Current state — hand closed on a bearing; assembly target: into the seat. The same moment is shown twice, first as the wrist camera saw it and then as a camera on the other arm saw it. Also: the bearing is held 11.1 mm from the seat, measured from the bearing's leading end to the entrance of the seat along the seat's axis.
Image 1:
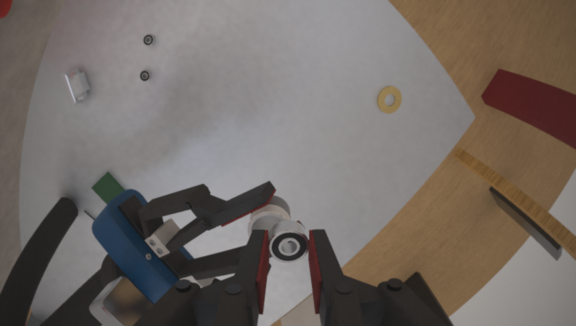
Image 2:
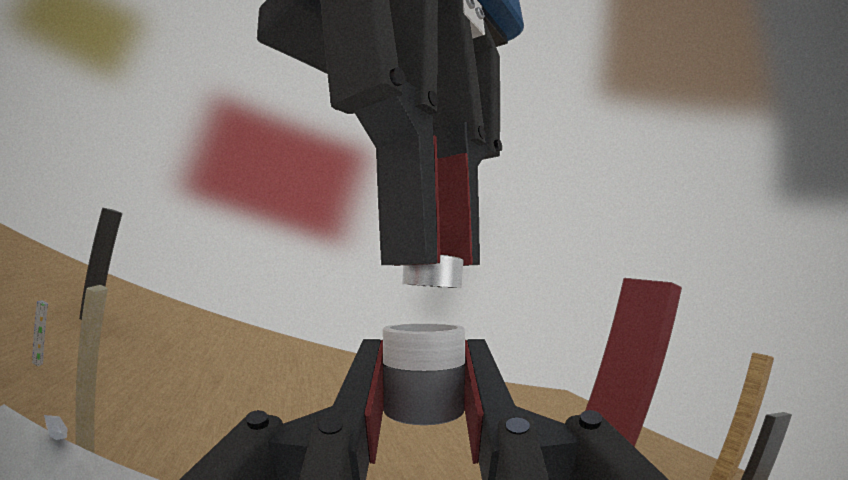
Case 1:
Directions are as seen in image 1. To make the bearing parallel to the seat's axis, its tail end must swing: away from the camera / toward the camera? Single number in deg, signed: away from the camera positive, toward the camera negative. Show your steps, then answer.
If it were straight, the bearing would be seen about 29° from end-on
It's seen about 32° from end-on
Its tail end leans 32 - 29 = 3° away from the camera, so its leading end points toward the camera
Answer: -3

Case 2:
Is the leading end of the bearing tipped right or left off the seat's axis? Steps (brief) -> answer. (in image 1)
Leading end at (287,236)
10 mm back along its center line: (289,249)
If it were straight, that would be at (288,248)
The difference has a component of 1.5 px right
At about 2.38 px/mm, that's 1.5 / 2.38 = 0.6 mm
Its tail end leans asin(0.6 / 10) = 3° that way, so its leading end points left
Answer: Left

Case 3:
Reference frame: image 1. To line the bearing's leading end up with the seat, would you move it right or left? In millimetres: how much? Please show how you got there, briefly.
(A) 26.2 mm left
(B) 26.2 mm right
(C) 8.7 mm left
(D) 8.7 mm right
Leading end at (287,236), seat at (269,231)
Gap along the axis ≈ 11.1 mm
Pushed straight in, it lands at (287,226)
Its miss has a component of 17.6 px right
Scale that way ≈ 2.02 px/mm
Offset = 17.6 / 2.02 = 8.7 mm
Answer: C

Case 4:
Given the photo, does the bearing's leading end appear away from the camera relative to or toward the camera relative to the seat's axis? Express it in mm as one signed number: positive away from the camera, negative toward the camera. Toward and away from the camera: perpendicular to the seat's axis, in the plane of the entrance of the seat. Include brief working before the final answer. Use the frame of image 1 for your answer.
Image 1: leading end at (287,236), seat at (269,231)
Image 2: leading end at (431,286), seat at (424,327)
Let g be the gap along the axis, d the offset away from image 1's camera, and s the offset to the right in image 1
s ≈ 8.7 mm
In image 1 it looks 1.5 mm out along the axis: 0.47 g + 0.88 d - 0.06 s = 1.5
In image 2 it looks 12.0 mm out along the axis: 0.99 g - 0.07 d + 0.09 s = 12.0
Solving: g = 11.1 mm, d = -3.6 mm
Answer: -3.6
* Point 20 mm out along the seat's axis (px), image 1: (267,253)
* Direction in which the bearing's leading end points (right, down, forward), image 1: [-0.08, -0.26, 0.96]
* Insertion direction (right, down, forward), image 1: [-0.02, -0.22, 0.97]
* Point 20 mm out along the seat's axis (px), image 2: (424,253)
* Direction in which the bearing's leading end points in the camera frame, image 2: [-0.07, 0.99, -0.14]
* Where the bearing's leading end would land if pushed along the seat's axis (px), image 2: (431,323)

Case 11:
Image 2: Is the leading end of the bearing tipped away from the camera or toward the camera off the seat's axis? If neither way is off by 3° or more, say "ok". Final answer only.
ok
